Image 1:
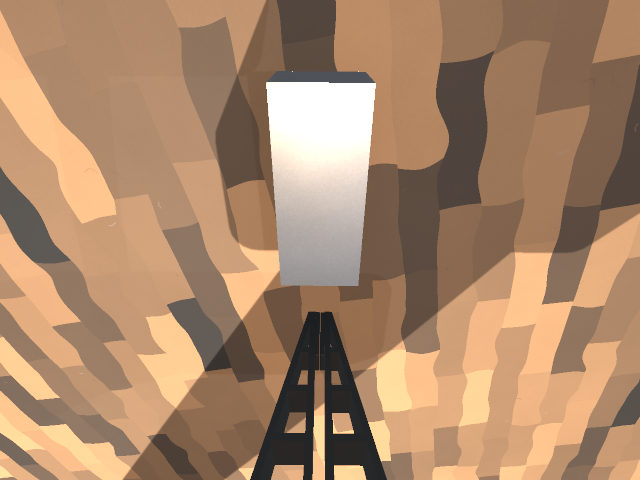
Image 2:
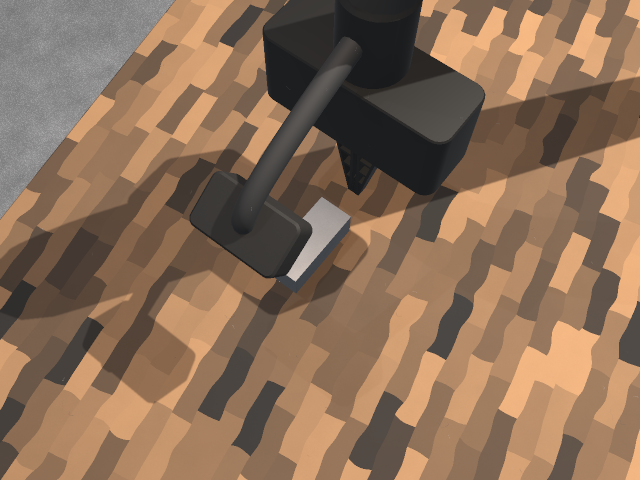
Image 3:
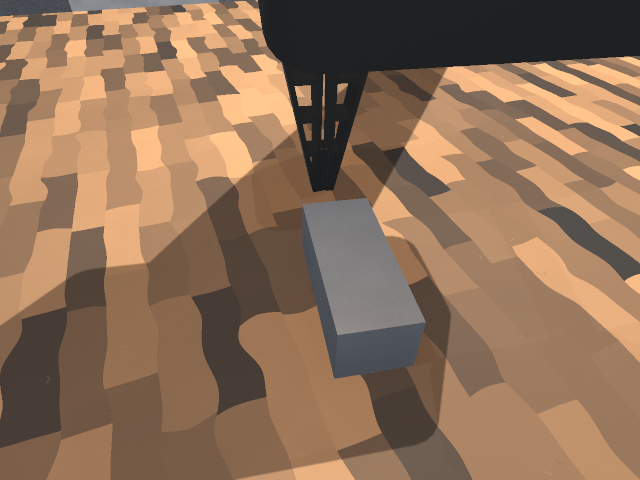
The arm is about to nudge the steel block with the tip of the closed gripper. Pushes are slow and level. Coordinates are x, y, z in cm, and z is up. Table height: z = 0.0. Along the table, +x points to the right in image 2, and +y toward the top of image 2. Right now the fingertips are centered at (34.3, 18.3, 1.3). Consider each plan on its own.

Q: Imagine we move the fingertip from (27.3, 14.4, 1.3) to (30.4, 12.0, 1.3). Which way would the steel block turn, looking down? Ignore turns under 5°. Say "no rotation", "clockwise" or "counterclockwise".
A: counterclockwise

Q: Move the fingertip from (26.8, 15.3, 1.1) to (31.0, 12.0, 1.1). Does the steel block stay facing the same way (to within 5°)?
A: No.

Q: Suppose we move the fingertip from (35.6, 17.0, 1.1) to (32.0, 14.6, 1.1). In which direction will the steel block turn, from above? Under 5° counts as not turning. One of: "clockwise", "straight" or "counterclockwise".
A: straight

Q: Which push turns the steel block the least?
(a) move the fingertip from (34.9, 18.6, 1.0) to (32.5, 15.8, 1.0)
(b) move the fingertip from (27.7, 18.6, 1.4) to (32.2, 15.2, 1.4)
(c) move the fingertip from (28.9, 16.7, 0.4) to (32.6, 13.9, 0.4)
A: (a)

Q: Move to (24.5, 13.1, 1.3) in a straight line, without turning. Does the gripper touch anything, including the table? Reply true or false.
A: true

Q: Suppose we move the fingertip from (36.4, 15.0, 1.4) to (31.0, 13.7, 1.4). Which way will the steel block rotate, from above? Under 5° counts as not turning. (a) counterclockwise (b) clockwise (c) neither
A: a

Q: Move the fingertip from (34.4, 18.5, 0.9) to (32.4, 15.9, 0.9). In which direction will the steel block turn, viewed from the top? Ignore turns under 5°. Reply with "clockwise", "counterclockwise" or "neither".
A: neither

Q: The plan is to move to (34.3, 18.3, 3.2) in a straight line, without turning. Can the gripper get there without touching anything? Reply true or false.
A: true

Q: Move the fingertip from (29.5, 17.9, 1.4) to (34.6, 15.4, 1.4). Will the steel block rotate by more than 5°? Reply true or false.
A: true

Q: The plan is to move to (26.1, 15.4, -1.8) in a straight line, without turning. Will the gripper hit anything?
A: Yes
